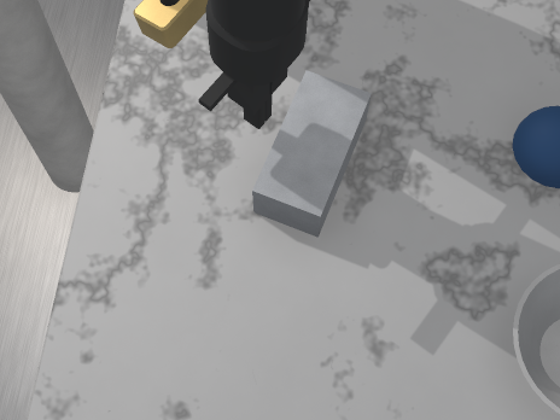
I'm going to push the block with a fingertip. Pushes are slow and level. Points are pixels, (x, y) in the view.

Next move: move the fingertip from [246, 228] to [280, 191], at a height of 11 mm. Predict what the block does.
It slides along with almost no turn.
